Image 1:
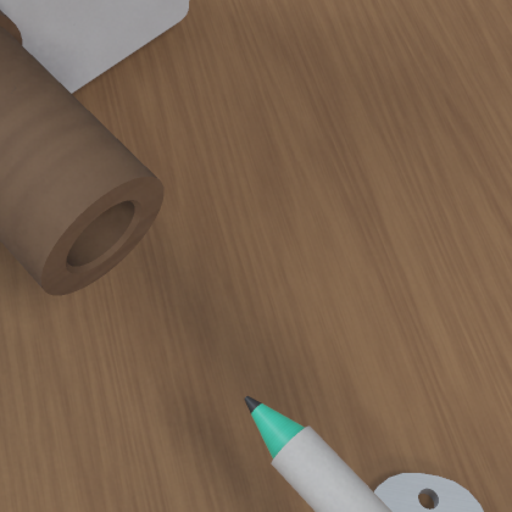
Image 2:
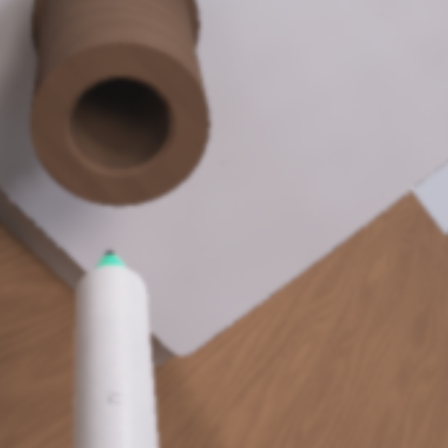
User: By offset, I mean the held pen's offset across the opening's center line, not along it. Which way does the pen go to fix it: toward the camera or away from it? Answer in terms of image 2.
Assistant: Toward the camera, 0.9 mm.

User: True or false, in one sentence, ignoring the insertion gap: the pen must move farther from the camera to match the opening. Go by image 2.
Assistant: False, it must not move farther from the camera.

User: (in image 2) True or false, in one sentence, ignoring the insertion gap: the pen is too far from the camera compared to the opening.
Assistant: True, it is too far from the camera.

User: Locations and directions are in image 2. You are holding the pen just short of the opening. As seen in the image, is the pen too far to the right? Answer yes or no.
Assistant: No
